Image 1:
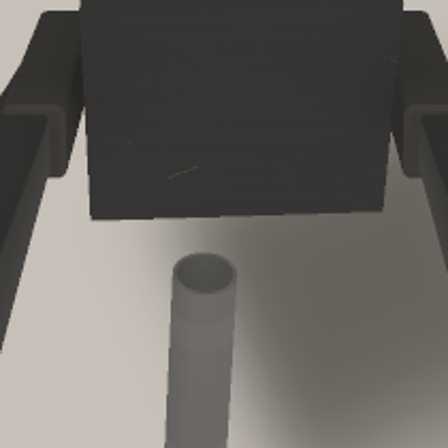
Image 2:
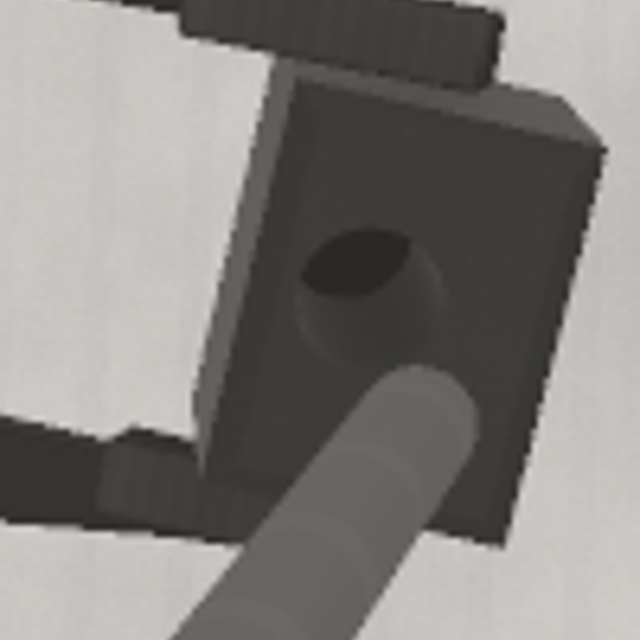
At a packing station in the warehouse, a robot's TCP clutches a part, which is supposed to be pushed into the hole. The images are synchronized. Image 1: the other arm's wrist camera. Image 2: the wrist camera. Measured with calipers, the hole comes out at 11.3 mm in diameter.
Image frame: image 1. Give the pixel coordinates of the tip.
(205, 273)

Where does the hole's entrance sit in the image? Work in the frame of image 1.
(241, 168)

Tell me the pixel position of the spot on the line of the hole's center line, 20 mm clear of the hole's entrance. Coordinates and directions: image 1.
(238, 285)

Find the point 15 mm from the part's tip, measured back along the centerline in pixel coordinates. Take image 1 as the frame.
(199, 372)

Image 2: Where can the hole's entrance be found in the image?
(369, 301)

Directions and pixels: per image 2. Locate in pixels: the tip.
(418, 423)

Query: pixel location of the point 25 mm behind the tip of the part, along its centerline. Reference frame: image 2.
(358, 508)

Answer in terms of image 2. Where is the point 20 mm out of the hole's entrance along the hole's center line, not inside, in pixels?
(389, 355)

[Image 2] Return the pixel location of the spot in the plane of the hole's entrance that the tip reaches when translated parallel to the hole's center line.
(395, 361)

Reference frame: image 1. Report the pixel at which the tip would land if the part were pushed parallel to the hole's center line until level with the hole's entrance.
(205, 151)

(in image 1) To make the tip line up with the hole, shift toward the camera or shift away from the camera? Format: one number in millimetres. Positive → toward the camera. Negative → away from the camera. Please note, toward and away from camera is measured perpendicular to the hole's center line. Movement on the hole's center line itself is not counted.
+3

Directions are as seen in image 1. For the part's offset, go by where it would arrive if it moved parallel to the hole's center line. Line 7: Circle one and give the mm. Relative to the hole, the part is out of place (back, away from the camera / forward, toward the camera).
Back, away from the camera, 3 mm

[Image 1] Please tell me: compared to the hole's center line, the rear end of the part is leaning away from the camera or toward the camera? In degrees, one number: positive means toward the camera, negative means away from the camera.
+13

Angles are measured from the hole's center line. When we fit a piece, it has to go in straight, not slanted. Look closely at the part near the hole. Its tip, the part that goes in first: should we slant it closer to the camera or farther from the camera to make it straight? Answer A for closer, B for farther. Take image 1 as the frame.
A

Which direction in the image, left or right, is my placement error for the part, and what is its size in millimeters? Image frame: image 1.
Left, 4 mm

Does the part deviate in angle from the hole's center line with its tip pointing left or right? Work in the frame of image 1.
Right

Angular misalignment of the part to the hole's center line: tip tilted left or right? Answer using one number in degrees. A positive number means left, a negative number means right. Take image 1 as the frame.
-2

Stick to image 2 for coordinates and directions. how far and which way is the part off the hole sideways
2 mm right

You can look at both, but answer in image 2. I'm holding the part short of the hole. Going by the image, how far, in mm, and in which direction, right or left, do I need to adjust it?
2 mm, left
